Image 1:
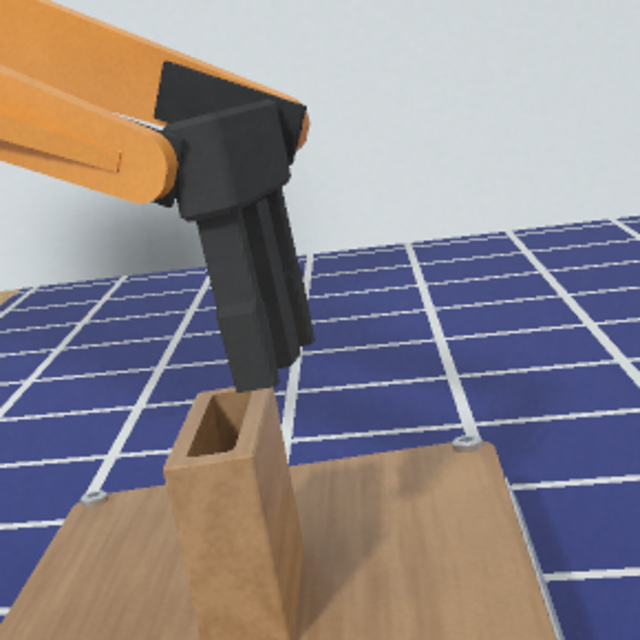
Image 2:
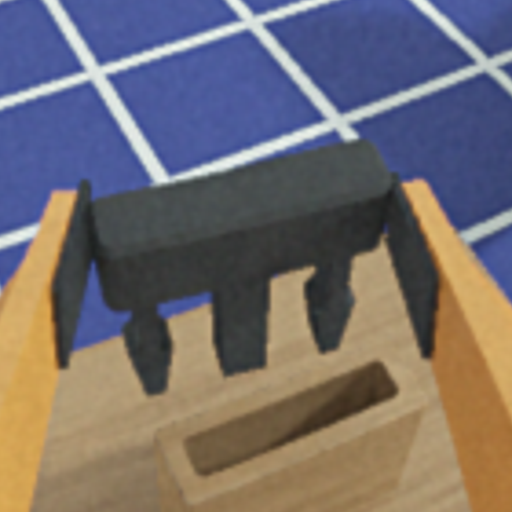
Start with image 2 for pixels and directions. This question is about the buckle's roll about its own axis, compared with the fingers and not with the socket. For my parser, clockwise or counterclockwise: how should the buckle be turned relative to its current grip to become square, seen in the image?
clockwise

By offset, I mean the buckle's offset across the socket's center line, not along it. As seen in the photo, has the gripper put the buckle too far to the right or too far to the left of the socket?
It has put it too far to the left.

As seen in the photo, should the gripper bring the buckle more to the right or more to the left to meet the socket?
It should bring it more to the right.

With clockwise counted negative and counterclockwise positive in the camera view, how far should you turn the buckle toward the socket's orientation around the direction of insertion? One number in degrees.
+9°

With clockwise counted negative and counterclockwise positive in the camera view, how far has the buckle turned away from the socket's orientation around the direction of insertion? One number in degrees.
-9°

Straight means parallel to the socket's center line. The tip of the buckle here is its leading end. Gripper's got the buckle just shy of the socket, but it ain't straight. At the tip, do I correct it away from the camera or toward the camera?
Toward

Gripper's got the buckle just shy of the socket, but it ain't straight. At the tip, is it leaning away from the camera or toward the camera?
Away

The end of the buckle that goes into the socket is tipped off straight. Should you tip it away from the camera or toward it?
toward

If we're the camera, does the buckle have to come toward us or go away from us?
toward us
